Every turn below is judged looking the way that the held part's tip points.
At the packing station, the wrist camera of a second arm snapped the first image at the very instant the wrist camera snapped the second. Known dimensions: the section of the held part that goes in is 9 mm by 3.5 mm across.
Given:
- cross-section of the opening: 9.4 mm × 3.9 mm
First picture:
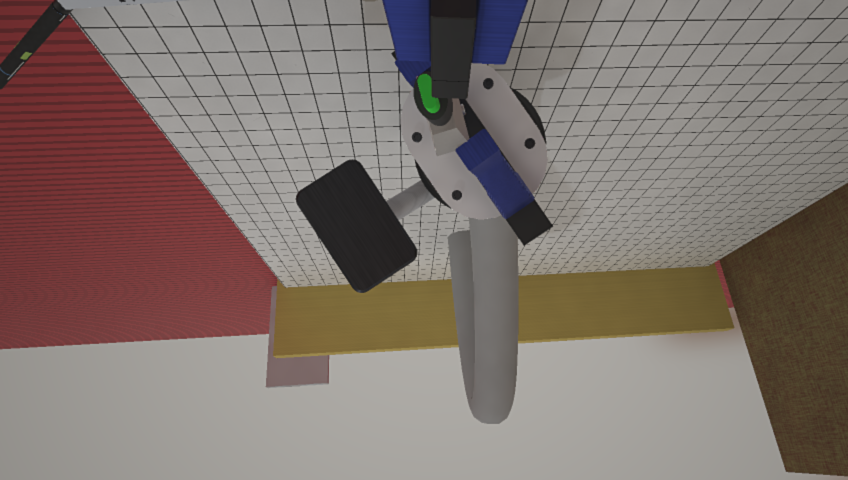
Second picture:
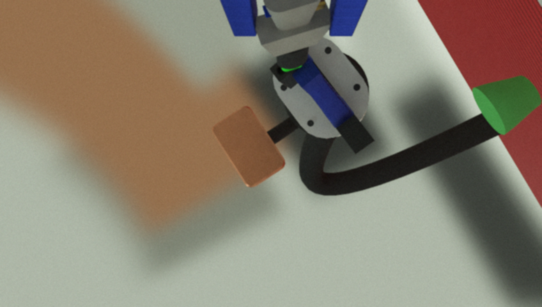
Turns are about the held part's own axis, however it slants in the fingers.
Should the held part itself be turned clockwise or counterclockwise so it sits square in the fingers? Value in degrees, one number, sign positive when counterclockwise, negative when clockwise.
-20
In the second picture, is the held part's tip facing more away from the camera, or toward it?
away
